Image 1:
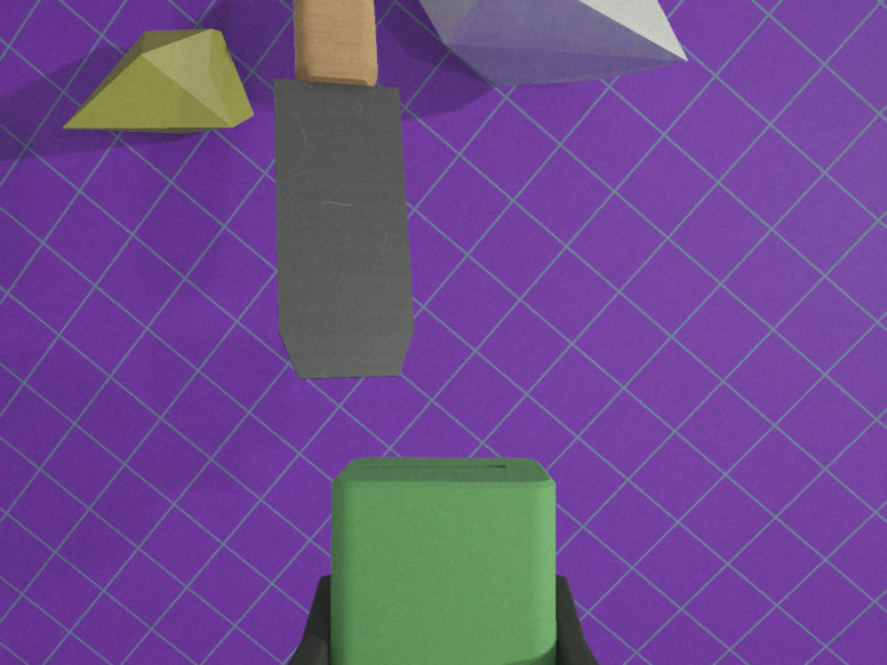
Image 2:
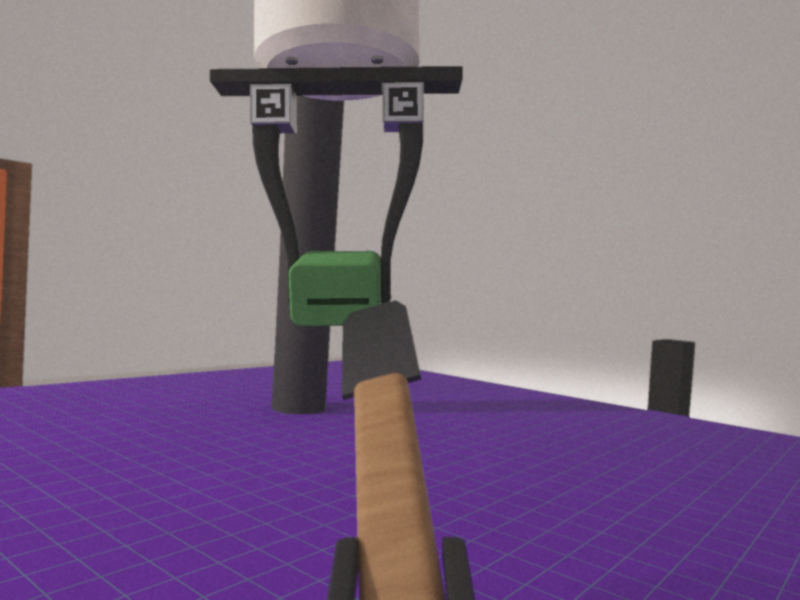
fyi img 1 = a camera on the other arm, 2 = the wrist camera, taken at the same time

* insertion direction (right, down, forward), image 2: [0.00, -0.21, 0.98]

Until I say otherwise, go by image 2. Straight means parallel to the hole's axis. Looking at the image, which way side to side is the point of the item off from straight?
Left

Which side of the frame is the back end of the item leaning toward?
Right
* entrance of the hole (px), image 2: [337, 301]
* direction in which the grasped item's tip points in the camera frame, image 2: [-0.08, -0.40, 0.91]
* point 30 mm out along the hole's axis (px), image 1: [435, 286]
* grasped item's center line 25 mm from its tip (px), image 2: [377, 339]
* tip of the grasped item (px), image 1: [349, 377]
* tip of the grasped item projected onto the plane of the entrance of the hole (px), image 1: [349, 466]
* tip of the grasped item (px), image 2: [373, 307]

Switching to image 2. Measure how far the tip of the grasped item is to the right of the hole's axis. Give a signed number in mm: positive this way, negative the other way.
14
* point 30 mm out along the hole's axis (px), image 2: [329, 321]
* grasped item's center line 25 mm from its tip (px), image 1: [343, 235]

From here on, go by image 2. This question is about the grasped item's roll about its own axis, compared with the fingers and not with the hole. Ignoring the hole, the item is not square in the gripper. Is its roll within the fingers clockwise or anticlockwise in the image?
Anticlockwise

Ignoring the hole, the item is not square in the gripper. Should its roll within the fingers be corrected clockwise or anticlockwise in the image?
Clockwise

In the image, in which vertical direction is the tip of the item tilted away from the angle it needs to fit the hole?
Up

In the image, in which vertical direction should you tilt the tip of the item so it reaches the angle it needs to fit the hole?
Down
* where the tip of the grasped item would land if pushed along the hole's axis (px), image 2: [375, 298]

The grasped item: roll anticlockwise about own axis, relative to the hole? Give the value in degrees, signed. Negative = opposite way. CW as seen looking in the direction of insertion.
15

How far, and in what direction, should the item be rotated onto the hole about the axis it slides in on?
15 degrees clockwise
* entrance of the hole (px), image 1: [435, 465]

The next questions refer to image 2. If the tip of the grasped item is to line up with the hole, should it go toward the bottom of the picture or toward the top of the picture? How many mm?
1 mm down

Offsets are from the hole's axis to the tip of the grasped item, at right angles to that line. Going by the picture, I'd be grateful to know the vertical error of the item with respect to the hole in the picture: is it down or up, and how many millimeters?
Up, 1 mm
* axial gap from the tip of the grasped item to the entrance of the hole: 15 mm
